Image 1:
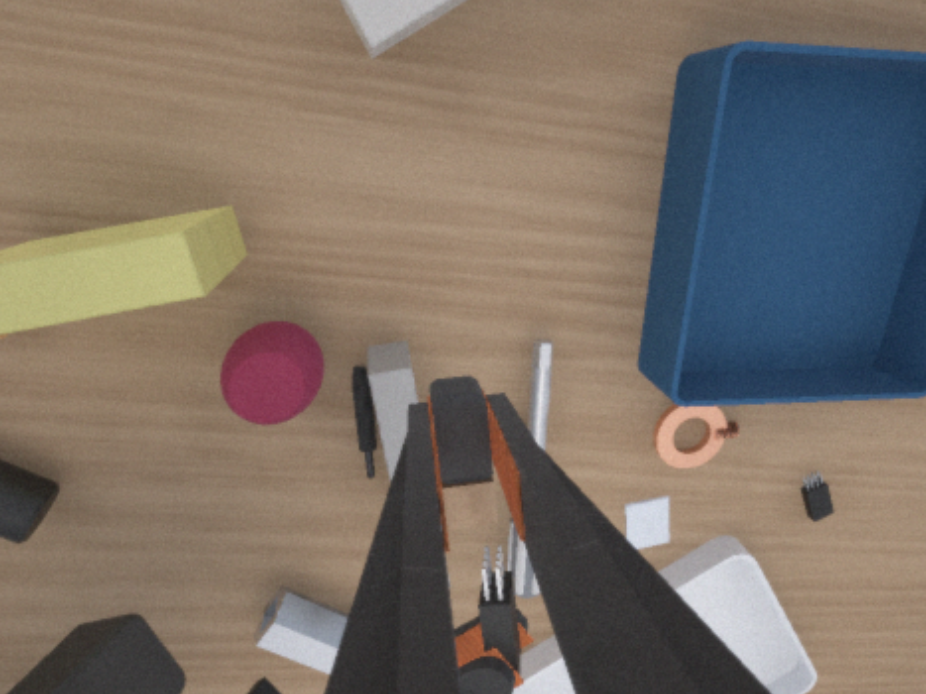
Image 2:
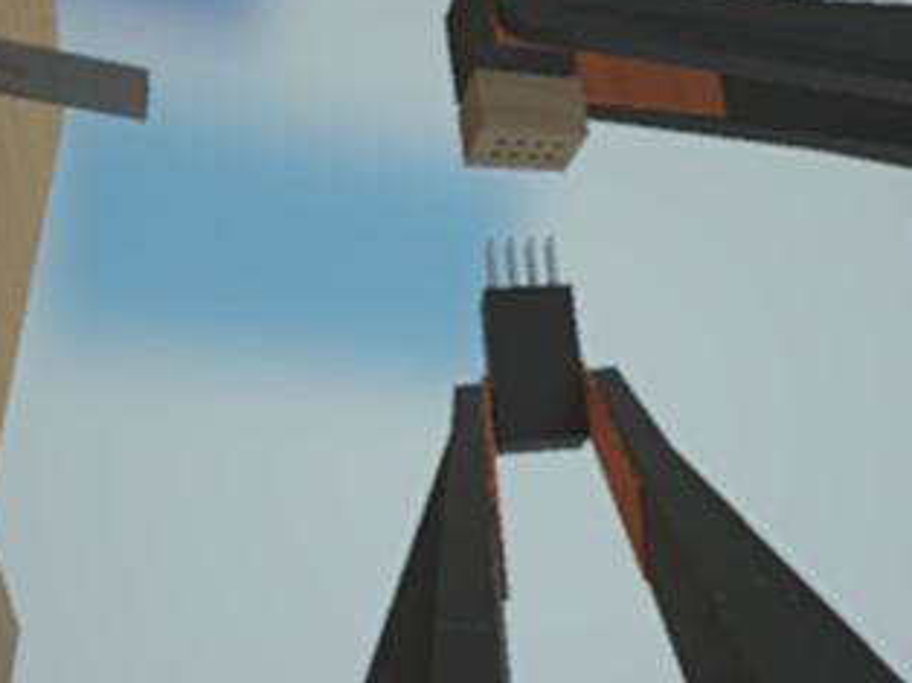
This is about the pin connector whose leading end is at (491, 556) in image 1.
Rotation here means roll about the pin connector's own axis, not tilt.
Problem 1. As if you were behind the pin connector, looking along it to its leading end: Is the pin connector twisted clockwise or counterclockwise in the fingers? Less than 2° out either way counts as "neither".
Clockwise
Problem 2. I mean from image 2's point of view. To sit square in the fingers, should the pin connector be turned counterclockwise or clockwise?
Counterclockwise
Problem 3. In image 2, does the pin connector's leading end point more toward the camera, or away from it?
Away
